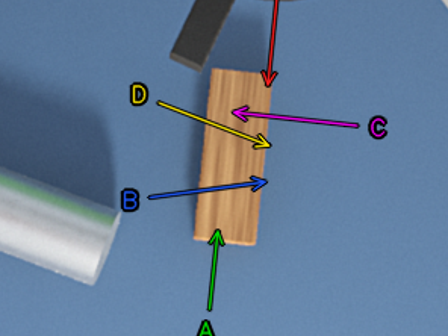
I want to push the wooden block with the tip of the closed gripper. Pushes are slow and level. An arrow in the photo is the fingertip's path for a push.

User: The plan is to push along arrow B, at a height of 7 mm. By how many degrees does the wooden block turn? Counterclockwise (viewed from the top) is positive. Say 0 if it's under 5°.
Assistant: 46
